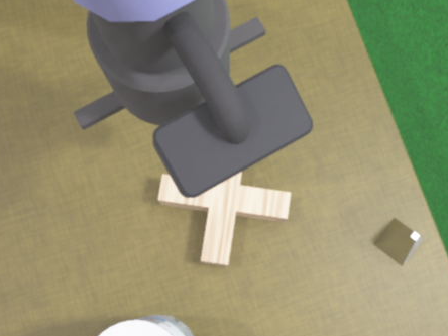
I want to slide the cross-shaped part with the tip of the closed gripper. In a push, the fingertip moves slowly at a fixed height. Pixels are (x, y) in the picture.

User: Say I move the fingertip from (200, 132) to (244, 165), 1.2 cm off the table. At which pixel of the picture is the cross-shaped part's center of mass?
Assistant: (224, 198)

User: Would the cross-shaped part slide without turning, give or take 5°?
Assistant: No
